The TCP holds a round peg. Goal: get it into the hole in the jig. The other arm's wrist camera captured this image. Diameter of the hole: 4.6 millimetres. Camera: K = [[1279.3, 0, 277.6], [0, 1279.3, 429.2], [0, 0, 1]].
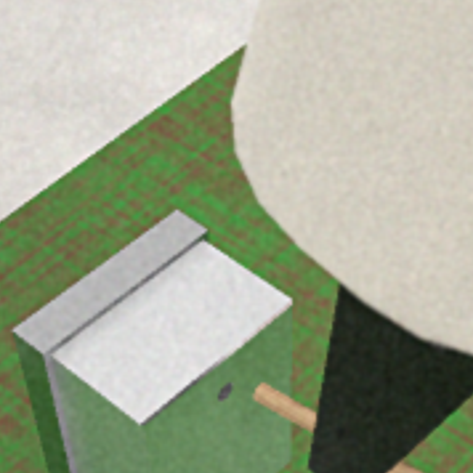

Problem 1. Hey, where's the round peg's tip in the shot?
[259, 391]
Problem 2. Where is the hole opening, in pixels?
[225, 391]
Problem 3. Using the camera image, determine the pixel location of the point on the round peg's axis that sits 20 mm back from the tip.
[336, 435]
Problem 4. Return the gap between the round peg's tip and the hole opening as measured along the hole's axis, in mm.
9
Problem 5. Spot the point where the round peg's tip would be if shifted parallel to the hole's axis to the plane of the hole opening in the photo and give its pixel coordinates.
[229, 370]
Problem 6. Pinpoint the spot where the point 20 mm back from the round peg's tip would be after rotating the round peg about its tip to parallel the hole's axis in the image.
[332, 444]
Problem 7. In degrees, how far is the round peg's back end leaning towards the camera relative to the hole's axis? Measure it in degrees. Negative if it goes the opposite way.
2.4
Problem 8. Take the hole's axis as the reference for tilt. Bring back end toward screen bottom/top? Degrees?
Toward screen bottom, 5.4°
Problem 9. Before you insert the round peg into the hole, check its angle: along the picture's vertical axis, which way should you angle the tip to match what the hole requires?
Up
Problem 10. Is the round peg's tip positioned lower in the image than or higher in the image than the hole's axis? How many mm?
4 mm higher
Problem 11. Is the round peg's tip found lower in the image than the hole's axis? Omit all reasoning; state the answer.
No
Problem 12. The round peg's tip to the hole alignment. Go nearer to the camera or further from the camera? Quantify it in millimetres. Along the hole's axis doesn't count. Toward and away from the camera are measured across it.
4 mm further
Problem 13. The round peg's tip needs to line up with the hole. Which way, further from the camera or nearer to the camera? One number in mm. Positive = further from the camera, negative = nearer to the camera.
4
